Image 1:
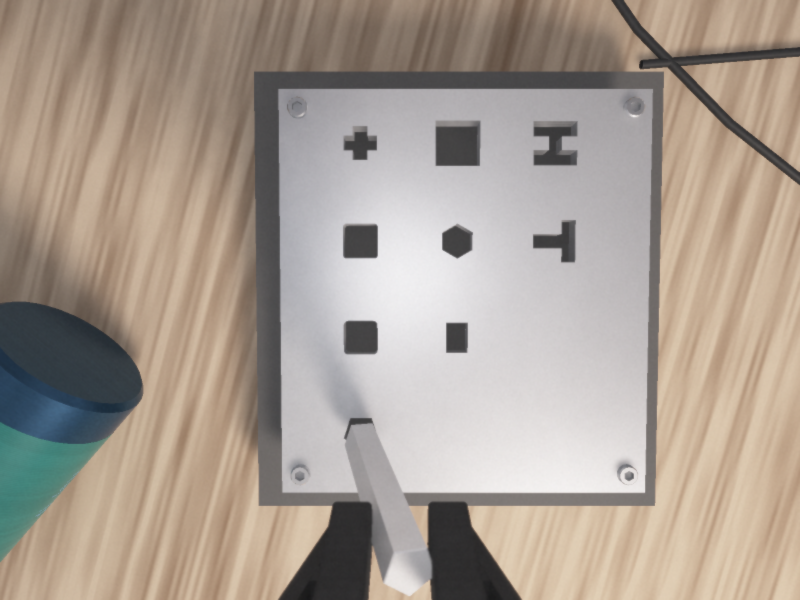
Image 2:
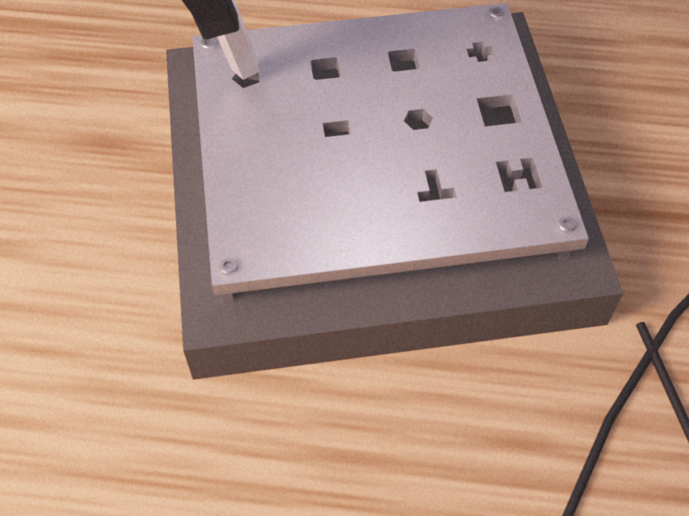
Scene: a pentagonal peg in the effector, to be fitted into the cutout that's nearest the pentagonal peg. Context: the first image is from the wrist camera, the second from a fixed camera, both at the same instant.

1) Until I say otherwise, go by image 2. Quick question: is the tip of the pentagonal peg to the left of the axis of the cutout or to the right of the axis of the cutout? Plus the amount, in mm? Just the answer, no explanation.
0 mm

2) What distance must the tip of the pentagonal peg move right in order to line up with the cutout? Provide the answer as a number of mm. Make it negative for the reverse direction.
0

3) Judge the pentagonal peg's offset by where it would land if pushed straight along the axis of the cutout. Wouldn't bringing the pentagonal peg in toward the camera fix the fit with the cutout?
No

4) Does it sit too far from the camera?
No.

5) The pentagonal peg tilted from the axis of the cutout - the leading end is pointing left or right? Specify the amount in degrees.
Right, 8°

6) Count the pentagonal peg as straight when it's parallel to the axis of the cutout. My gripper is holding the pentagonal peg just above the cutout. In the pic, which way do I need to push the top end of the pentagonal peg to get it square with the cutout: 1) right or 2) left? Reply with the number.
1

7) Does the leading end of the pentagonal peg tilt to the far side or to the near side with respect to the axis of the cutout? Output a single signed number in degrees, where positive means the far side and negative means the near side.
+13
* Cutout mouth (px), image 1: (361, 432)
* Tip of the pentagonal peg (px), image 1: (361, 437)
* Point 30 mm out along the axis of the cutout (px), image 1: (350, 472)
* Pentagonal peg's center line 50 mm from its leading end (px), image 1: (404, 556)
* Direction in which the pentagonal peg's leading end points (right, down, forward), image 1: [-0.23, -0.17, 0.96]
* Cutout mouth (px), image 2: (246, 77)
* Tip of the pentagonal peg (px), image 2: (246, 66)
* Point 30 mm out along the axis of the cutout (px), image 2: (237, 11)
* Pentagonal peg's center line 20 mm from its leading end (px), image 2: (233, 35)
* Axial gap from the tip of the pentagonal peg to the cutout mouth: 6 mm
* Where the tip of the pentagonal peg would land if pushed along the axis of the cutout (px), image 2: (247, 78)
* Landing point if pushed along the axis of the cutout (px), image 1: (363, 431)
